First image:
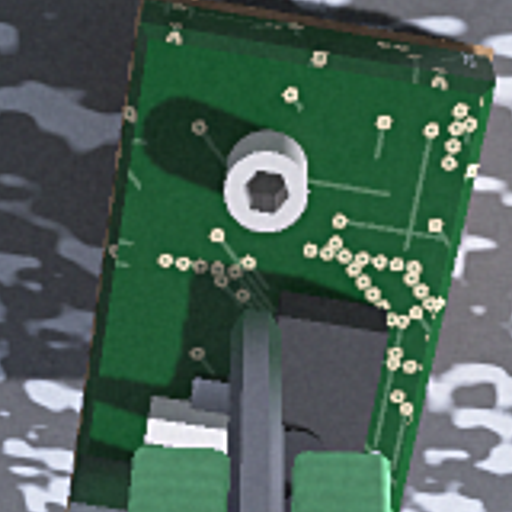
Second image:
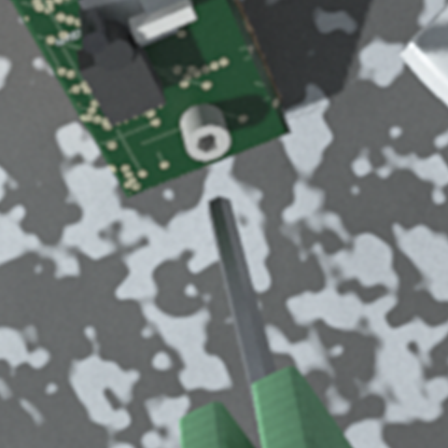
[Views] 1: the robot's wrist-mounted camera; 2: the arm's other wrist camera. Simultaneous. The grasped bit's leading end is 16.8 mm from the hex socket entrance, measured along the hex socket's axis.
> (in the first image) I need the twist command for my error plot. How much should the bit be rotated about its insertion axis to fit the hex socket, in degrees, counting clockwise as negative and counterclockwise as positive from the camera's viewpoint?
-8°

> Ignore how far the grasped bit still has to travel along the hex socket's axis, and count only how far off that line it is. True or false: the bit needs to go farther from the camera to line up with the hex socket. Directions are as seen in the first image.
False

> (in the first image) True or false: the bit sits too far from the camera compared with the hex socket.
True

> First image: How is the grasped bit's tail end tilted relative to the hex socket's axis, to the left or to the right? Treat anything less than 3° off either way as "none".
none
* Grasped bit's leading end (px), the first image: (256, 328)
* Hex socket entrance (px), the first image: (266, 192)
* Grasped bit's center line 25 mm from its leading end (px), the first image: (254, 494)
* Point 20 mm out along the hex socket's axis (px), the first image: (262, 290)
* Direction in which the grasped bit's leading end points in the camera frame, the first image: [0.03, -0.48, 0.88]
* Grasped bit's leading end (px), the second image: (218, 204)
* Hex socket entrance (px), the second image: (208, 143)
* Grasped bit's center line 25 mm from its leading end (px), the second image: (257, 359)
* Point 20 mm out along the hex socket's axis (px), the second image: (235, 241)
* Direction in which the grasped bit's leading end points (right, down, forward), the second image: [-0.09, -0.54, 0.84]
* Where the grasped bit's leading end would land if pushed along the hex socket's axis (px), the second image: (196, 124)
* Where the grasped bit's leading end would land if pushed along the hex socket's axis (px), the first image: (259, 244)

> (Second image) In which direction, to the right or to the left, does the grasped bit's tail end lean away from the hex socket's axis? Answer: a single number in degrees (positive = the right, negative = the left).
-1
